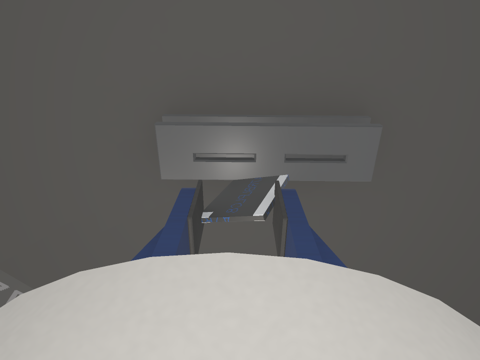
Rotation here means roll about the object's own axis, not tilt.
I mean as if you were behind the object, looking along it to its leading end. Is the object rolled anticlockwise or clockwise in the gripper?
anticlockwise
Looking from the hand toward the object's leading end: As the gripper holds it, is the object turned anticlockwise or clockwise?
anticlockwise
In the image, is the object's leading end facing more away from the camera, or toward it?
away
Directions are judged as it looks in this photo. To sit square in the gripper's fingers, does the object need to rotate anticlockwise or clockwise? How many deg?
clockwise, 16 degrees
